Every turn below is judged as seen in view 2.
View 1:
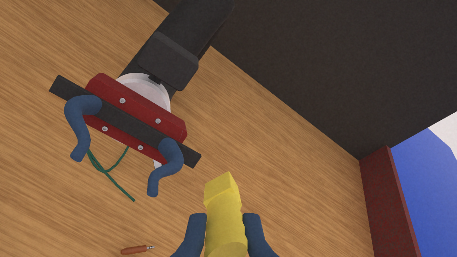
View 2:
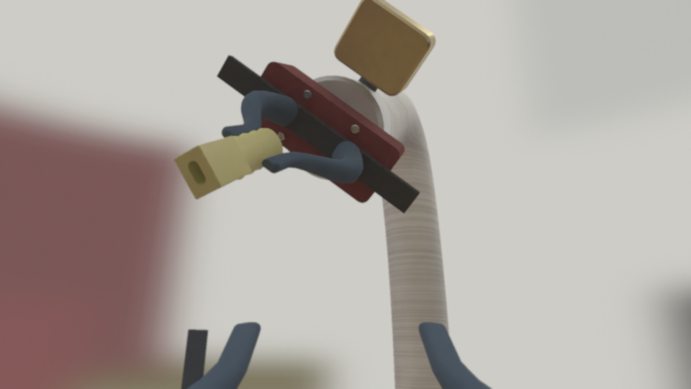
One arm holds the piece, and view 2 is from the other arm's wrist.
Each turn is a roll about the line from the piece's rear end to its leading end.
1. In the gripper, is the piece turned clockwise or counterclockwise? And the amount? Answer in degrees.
Clockwise, 29°
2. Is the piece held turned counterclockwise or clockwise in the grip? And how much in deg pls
Clockwise, 29°
